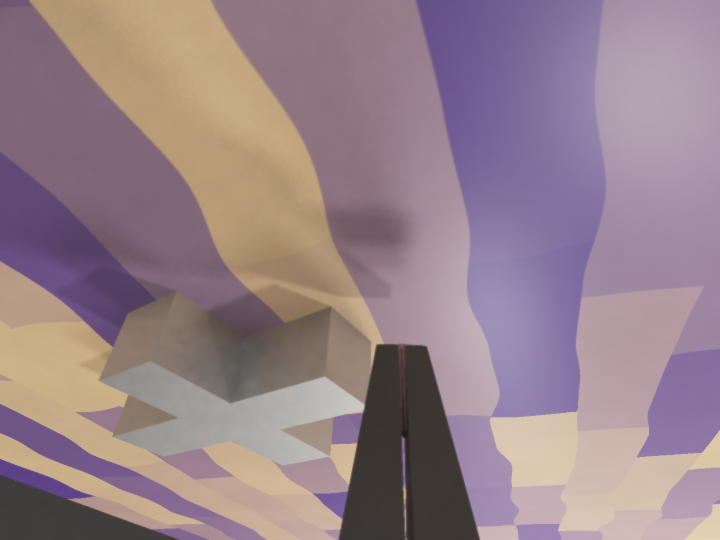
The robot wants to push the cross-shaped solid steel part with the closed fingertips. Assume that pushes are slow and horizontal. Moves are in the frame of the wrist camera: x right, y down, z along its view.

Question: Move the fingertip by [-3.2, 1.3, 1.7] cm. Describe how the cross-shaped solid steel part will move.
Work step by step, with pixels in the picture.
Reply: The push goes from [400, 348] to [297, 378].
In the picture, it goes mostly left.
The center of mass is at [237, 390]. Projected to the push's height, it's at [235, 398].
The push's line passes through the center of mass.
Pushing left, through the center of mass, slides it with almost no turn.
Answer: It slides along with almost no turn.
